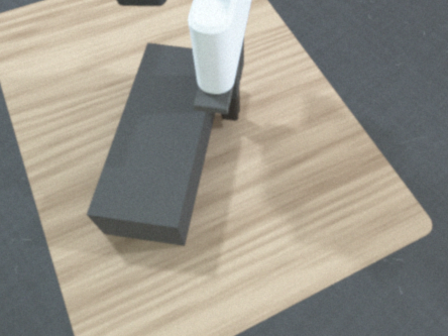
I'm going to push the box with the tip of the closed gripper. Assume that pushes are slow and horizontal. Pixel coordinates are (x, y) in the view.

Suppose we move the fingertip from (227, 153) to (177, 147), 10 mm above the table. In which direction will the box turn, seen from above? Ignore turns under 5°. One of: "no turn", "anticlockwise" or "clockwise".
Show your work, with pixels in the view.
In the view, it goes mostly left.
The center of mass is at (165, 138). Projected to the push's height, it's at (167, 145).
The push's line passes through the center of mass.
Pushing left, through the center of mass, slides it with almost no turn.
Answer: no turn
